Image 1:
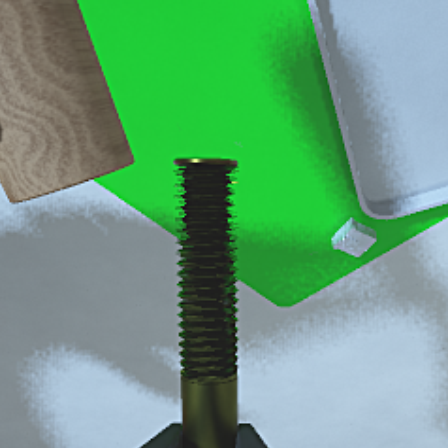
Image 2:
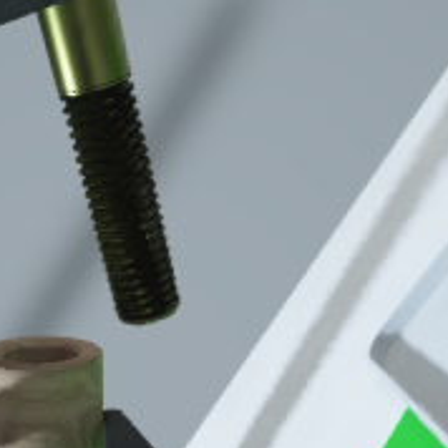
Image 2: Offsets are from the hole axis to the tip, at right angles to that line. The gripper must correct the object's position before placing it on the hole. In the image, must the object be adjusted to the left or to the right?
To the left

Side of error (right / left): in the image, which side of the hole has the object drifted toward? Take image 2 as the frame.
Right

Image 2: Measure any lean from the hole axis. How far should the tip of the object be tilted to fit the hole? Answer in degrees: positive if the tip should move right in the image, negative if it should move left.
-14.0°

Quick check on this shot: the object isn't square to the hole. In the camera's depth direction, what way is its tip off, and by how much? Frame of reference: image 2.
Away from the camera, 13.3°

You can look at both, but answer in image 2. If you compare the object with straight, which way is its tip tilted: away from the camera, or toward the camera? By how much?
Away from the camera, 13.3 degrees

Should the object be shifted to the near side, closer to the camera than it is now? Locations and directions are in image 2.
Yes
